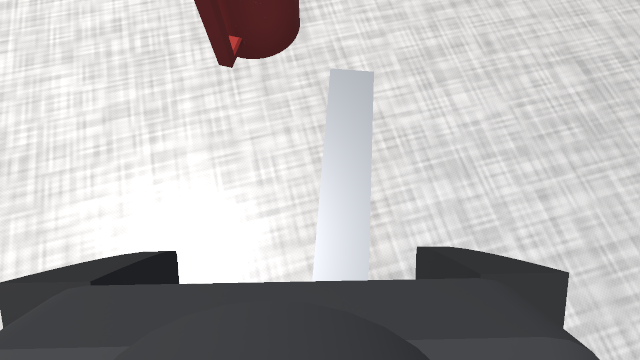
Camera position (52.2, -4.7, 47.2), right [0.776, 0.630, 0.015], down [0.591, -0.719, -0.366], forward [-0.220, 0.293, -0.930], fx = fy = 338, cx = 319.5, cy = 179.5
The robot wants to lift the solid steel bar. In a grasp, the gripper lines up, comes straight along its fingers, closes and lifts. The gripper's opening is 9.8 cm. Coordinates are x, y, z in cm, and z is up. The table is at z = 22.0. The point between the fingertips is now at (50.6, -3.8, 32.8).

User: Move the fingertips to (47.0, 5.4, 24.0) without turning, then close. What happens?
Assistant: It swings in the fingers, since they grip too far from its center of mass.

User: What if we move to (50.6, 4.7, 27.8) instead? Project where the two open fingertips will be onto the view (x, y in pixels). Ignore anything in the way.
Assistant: (311, 171) and (467, 169)

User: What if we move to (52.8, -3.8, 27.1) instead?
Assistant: (244, 308) and (419, 304)

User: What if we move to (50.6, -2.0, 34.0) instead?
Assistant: (202, 230) and (448, 226)

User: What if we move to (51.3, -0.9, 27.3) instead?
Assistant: (258, 249) and (425, 246)

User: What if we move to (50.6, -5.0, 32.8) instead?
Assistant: (155, 295) and (399, 290)

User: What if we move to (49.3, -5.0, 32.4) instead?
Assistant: (140, 273) and (372, 269)

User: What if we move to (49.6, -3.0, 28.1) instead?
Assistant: (208, 258) and (384, 255)
